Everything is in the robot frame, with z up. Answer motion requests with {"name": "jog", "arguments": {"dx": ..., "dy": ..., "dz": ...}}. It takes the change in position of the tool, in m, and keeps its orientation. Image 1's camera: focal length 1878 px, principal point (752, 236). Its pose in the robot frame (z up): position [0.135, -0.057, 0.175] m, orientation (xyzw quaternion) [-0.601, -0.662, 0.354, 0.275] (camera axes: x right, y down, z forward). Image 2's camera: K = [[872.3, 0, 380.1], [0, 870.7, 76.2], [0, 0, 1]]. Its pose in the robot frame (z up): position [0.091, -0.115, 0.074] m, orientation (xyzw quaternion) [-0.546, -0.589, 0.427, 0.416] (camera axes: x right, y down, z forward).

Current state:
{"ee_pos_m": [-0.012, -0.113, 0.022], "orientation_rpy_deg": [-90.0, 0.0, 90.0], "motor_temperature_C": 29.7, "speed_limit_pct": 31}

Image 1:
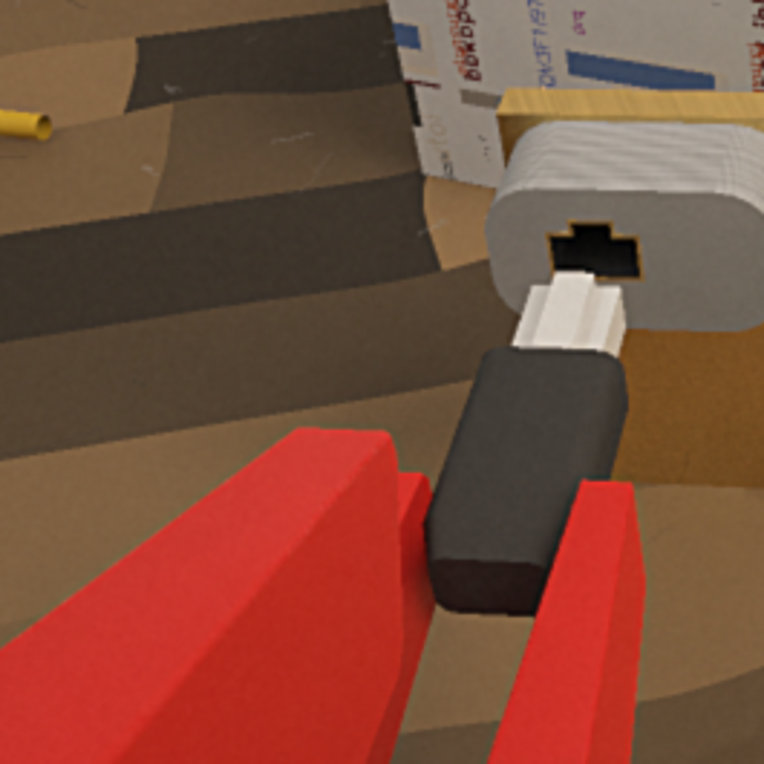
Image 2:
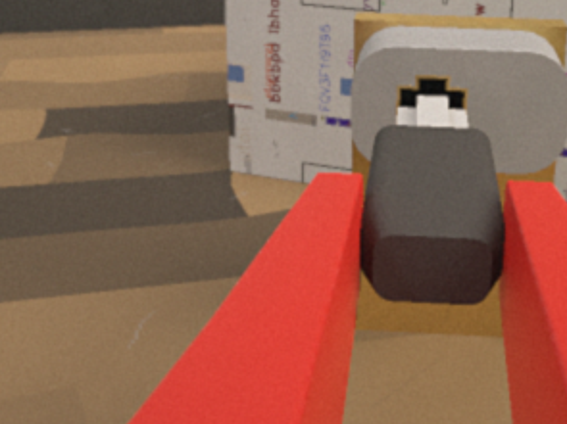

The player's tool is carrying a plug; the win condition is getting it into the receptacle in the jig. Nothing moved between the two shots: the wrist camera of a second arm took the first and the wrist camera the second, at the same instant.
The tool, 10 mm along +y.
{"name": "jog", "arguments": {"dx": 0.000, "dy": 0.010, "dz": 0.000}}
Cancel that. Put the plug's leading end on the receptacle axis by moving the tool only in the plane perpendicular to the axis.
{"name": "jog", "arguments": {"dx": 0.000, "dy": 0.000, "dz": 0.000}}
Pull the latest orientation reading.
[-90.0, 0.0, 90.0]
